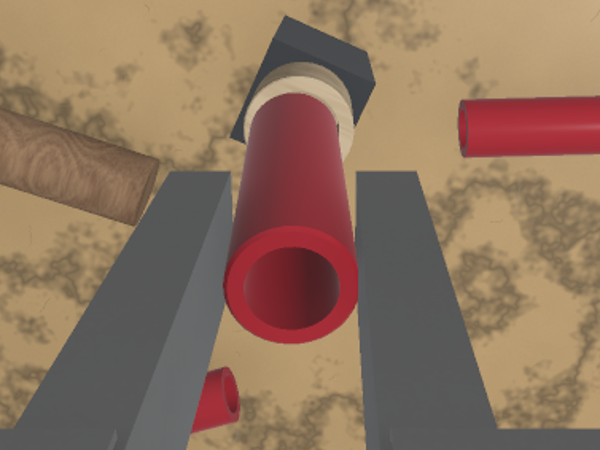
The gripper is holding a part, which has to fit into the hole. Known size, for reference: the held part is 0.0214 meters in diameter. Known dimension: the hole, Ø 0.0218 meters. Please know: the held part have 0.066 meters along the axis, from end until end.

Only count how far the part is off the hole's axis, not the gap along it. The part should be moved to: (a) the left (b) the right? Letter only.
b
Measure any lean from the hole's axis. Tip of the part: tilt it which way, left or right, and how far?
4° to the right
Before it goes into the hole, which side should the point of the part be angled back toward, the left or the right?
It should be angled back toward the right.
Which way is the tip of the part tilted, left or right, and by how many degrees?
Left, 4 degrees
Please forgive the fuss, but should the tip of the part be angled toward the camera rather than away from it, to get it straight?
No
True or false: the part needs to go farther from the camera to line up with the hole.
True
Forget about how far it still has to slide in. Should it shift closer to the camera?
No
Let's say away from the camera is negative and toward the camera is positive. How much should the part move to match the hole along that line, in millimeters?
-4 mm
